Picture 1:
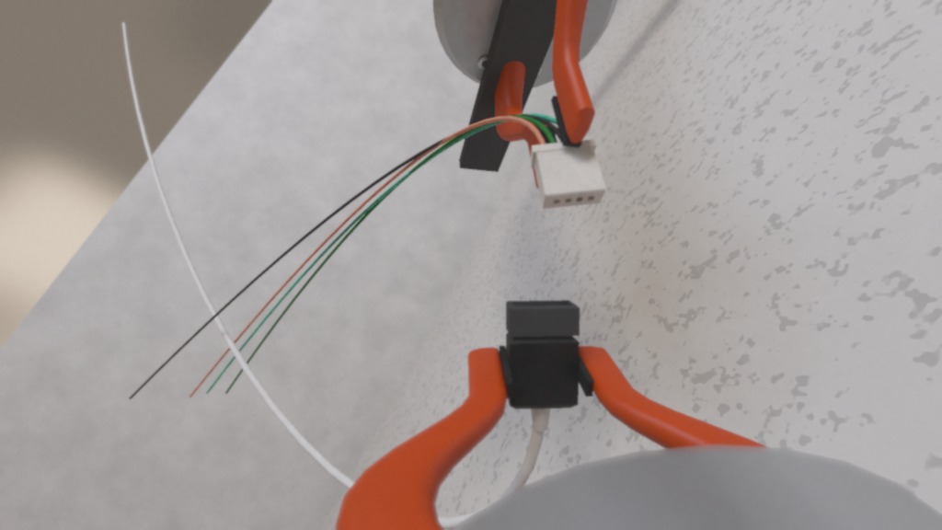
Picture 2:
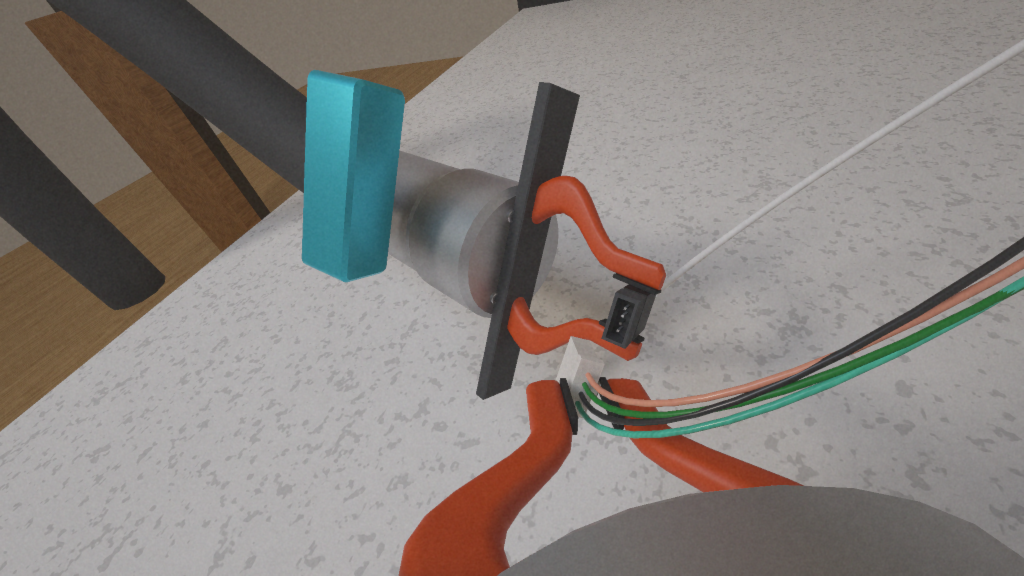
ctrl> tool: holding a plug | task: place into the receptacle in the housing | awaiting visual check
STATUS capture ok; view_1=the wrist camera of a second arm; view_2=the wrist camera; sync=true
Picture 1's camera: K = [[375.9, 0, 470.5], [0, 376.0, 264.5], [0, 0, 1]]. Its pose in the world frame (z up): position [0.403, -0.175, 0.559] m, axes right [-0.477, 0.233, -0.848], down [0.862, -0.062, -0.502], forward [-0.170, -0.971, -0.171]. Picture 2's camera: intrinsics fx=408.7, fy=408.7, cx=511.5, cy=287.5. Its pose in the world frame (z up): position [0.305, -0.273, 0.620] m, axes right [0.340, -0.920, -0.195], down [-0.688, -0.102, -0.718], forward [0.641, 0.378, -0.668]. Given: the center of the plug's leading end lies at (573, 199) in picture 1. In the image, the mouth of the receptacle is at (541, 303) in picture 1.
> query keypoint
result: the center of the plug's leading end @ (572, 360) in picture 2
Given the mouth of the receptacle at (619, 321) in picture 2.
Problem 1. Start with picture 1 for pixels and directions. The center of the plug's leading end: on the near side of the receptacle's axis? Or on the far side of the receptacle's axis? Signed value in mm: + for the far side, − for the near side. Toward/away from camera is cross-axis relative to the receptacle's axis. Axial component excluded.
-2.0
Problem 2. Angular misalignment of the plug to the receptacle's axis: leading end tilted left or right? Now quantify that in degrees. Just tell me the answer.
Right, 11°
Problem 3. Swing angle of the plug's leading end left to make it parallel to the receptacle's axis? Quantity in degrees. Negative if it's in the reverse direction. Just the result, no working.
11
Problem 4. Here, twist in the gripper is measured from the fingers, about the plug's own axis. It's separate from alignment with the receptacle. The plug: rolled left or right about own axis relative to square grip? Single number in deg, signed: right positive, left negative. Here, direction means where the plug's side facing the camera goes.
-16
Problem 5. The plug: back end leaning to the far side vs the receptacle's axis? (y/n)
Yes
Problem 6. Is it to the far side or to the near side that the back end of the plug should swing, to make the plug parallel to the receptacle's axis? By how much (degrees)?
Near side, 32°
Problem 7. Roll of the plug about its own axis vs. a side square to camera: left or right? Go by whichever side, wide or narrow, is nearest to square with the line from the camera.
Right
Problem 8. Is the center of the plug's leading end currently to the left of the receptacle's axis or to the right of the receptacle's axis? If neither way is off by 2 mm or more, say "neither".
Right
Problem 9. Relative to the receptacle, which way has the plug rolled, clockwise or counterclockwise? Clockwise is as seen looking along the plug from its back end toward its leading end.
Clockwise
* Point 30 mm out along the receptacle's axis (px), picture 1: (542, 173)
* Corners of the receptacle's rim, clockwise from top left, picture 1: (511, 301), (566, 300), (573, 305), (514, 306)
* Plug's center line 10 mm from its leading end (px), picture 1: (565, 165)
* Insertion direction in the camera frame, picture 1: [0.01, 1.00, 0.10]
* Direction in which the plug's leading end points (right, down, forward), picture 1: [0.08, 0.88, -0.47]
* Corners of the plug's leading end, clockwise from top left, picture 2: (570, 335), (589, 340), (573, 383), (555, 379)
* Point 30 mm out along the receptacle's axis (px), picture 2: (581, 352)
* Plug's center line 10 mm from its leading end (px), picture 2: (579, 379)
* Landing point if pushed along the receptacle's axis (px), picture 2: (603, 334)
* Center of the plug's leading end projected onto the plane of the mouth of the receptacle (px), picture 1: (572, 306)
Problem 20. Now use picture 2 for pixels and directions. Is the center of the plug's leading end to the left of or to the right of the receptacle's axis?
Left
